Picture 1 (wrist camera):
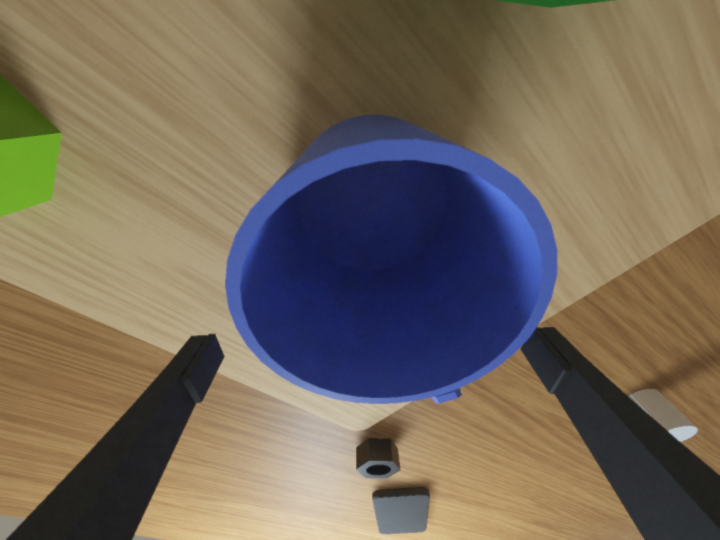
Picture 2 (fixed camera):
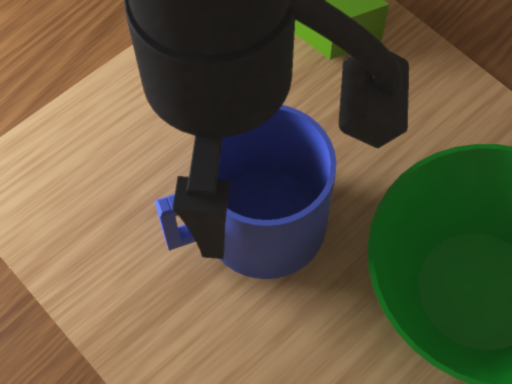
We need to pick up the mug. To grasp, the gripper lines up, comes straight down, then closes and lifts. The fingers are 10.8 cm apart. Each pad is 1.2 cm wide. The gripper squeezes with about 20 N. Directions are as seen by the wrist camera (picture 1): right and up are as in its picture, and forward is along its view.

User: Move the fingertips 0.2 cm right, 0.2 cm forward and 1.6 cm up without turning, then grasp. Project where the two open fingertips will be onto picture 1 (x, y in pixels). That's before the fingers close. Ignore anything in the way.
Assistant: (230, 298) and (527, 292)

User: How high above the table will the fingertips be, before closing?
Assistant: 6.0 cm

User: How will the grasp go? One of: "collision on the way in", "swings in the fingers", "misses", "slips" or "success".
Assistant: success

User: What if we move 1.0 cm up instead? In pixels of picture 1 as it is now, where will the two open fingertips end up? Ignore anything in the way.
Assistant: (220, 315) and (524, 308)

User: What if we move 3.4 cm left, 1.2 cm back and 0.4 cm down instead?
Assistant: (92, 368) and (439, 360)

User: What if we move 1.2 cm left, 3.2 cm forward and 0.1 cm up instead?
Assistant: (230, 323) and (457, 318)

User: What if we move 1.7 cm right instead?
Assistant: (268, 344) and (571, 337)
